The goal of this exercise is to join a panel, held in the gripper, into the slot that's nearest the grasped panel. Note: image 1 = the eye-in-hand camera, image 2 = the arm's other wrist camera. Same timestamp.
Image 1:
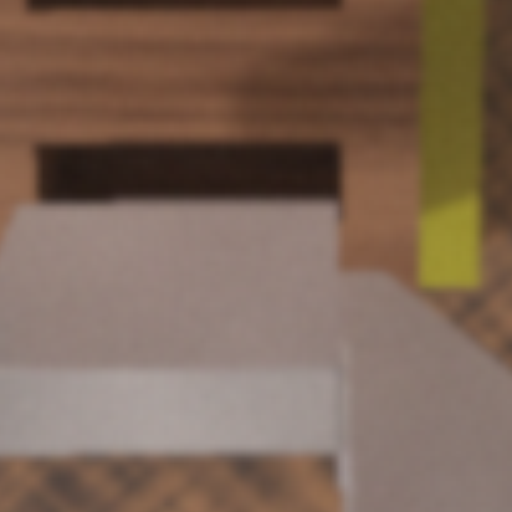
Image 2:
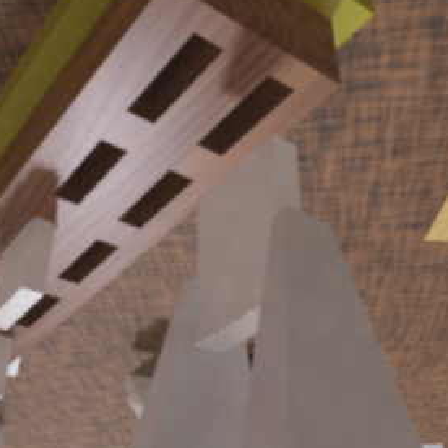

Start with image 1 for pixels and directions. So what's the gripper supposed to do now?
It's lined up and straight, so slide it straight in.
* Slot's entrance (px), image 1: (189, 182)
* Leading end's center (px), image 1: (178, 238)
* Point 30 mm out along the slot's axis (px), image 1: (167, 299)
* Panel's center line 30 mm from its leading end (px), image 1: (152, 378)
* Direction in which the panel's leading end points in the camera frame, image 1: [0.00, -0.37, 0.93]
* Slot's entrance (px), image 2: (243, 118)
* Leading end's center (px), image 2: (244, 172)
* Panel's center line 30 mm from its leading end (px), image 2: (248, 297)
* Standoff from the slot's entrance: 16 mm
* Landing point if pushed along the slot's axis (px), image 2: (243, 118)
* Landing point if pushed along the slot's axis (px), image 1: (189, 182)
